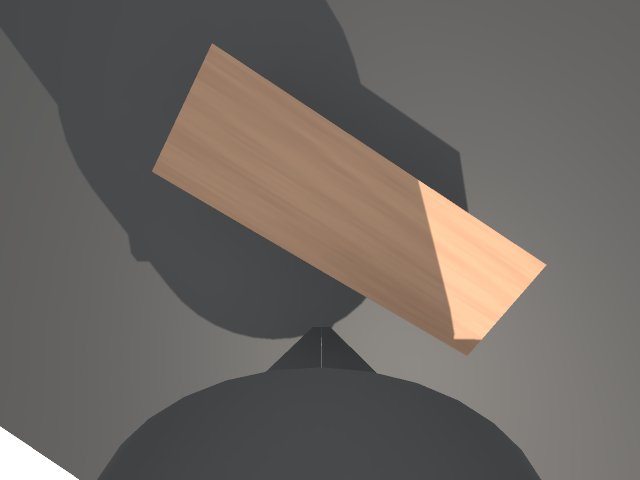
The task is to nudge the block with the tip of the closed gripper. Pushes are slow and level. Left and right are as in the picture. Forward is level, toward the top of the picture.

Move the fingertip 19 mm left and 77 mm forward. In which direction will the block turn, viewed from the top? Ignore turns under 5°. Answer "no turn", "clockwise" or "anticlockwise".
clockwise
